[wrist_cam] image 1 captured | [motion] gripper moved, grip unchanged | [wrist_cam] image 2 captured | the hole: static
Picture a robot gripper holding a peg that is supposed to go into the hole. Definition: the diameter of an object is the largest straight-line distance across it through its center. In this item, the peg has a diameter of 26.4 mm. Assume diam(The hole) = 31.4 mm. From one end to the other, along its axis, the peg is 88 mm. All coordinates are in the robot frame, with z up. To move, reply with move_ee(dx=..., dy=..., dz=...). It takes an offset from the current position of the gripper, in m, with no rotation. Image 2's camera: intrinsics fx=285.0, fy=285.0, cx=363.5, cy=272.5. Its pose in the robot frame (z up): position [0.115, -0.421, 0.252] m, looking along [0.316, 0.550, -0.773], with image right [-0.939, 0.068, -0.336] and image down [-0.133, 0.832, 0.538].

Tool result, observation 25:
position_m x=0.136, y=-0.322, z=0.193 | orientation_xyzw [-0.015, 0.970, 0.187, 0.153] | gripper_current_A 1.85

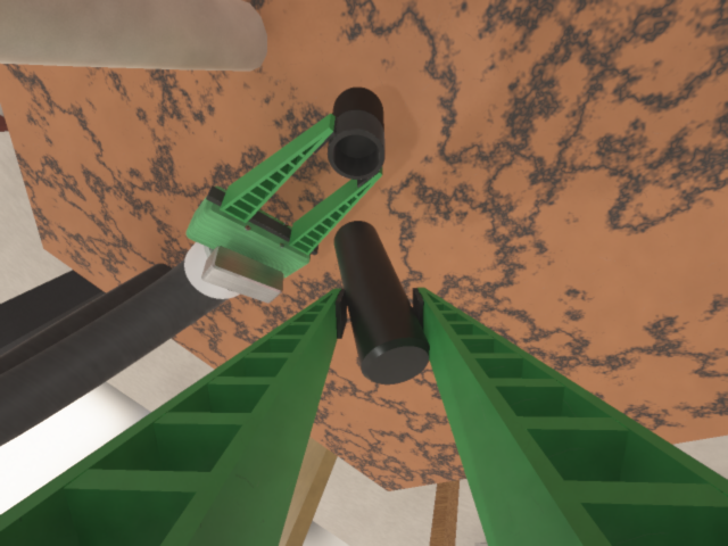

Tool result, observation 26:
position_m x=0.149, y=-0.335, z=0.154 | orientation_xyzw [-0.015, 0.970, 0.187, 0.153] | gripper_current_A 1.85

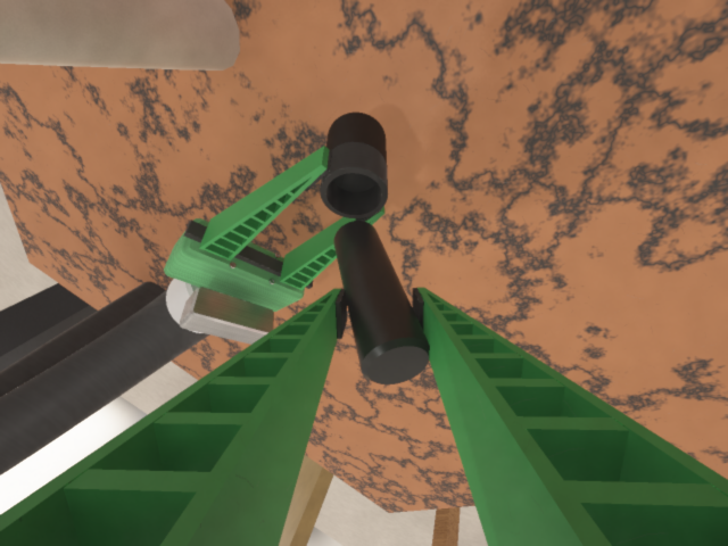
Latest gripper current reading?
1.85 A
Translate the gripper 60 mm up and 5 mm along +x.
move_ee(dx=0.005, dy=0.000, dz=0.060)
